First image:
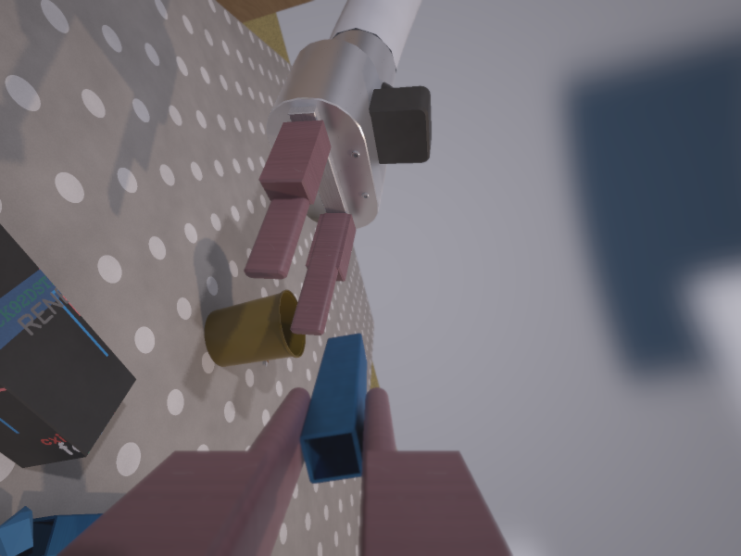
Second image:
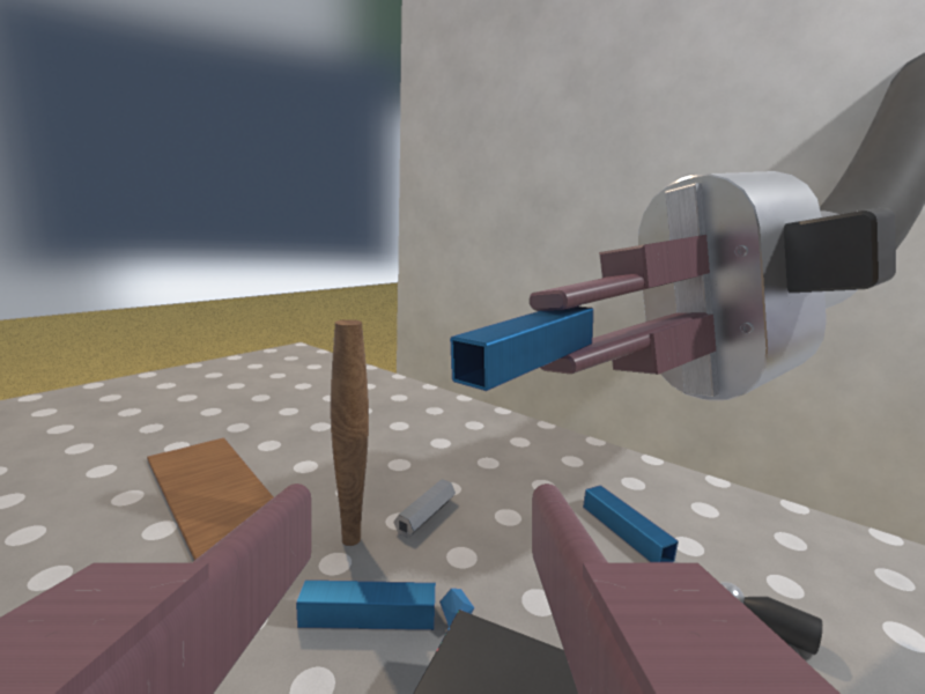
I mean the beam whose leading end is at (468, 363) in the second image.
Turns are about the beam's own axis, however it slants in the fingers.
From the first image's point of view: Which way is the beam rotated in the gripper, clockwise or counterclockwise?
Counterclockwise
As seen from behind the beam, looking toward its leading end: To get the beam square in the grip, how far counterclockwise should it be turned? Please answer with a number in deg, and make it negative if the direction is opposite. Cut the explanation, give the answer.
-10.0
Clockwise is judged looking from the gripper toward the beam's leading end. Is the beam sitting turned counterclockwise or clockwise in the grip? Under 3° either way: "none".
Counterclockwise
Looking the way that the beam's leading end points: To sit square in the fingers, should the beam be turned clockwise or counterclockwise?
Clockwise
